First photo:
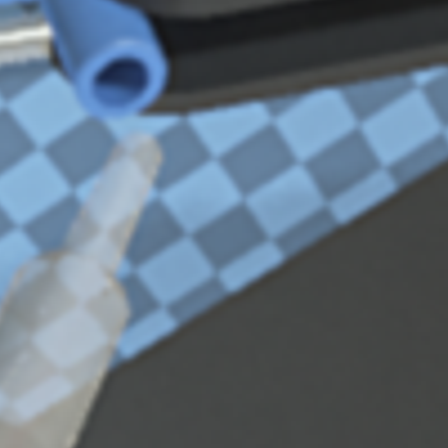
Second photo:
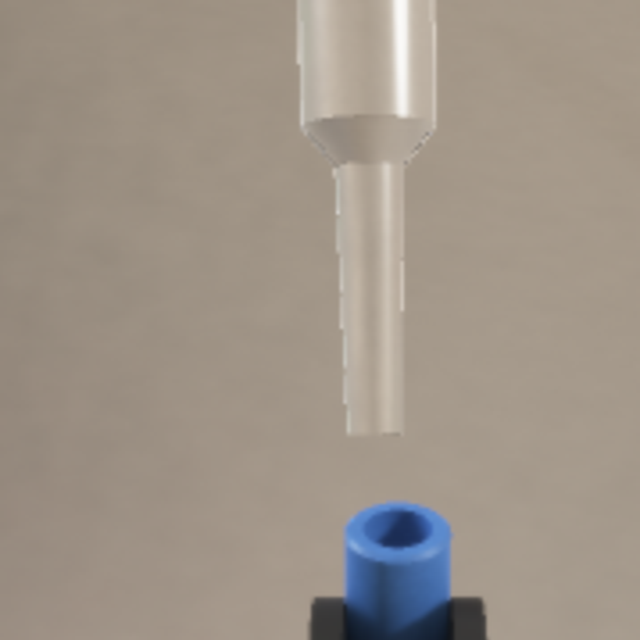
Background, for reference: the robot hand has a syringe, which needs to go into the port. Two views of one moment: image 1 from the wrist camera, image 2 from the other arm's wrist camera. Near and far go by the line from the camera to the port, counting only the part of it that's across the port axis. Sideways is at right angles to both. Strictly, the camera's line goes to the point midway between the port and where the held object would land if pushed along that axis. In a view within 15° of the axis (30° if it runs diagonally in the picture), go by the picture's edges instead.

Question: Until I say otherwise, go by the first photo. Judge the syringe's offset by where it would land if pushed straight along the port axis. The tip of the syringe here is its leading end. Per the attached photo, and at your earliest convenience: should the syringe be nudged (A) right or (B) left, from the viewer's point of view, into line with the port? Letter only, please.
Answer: A
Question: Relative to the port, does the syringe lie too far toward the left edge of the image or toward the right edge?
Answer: It lies too far toward the left edge.
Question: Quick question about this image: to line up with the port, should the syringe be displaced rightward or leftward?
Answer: It should be displaced rightward.
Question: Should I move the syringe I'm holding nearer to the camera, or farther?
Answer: I should move it nearer.
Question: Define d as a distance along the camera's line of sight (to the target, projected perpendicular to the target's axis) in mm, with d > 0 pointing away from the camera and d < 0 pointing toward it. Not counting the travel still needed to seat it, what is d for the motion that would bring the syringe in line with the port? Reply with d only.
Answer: -2
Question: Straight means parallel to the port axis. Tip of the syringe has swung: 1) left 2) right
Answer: 2
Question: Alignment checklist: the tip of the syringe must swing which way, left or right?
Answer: left
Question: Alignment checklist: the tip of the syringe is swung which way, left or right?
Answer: right
